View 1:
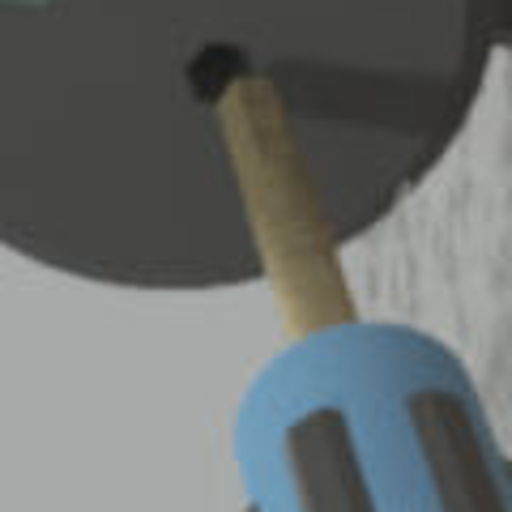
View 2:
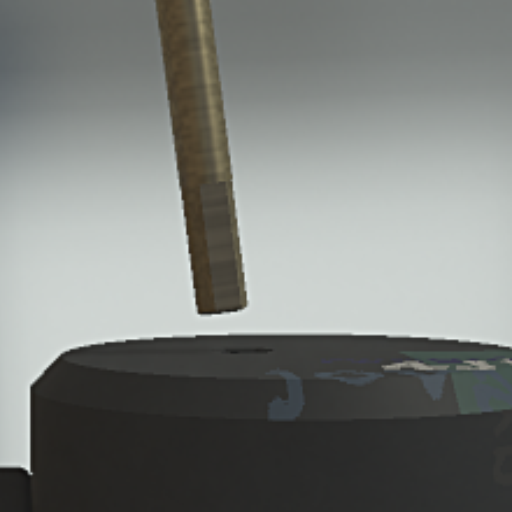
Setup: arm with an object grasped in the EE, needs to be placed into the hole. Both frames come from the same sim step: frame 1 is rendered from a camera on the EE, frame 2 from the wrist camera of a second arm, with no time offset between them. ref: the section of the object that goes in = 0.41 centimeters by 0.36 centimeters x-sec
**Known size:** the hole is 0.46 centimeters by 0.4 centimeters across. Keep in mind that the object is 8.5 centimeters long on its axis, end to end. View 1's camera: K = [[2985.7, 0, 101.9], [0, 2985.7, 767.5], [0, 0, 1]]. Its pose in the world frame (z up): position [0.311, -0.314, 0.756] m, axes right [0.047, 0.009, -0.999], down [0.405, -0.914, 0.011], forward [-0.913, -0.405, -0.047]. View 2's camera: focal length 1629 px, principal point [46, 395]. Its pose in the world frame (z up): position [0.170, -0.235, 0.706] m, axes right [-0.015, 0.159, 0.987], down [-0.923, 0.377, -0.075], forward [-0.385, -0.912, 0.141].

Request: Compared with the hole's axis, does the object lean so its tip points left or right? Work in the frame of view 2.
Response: Right

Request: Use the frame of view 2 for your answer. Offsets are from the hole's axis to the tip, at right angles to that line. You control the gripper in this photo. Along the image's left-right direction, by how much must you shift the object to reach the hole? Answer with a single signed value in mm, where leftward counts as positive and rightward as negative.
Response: -2 mm

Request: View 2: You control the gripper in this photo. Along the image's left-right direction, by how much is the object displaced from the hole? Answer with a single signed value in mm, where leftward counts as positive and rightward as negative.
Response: +2 mm

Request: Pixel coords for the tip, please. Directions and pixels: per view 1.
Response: [249, 102]

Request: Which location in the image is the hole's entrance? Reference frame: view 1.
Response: [222, 75]

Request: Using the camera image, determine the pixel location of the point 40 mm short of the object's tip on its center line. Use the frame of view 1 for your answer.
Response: [373, 481]

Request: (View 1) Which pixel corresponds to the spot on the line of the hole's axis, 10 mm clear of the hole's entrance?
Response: [227, 151]

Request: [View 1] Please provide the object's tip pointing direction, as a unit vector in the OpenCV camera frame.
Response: [-0.12, -0.65, 0.75]

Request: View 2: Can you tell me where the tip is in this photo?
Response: [222, 311]

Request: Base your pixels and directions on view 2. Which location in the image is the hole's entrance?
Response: [243, 350]

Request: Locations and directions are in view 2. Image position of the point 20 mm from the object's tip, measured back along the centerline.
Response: [189, 53]

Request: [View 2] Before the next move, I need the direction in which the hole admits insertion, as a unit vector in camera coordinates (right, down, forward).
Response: [0.01, 0.99, 0.12]

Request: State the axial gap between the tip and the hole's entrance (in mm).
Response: 3 mm

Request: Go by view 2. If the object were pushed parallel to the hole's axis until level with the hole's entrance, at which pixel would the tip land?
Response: [222, 350]

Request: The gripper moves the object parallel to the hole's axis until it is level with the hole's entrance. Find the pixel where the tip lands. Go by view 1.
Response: [247, 80]

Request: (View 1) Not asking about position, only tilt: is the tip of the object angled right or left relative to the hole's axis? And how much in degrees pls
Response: Left, 7°
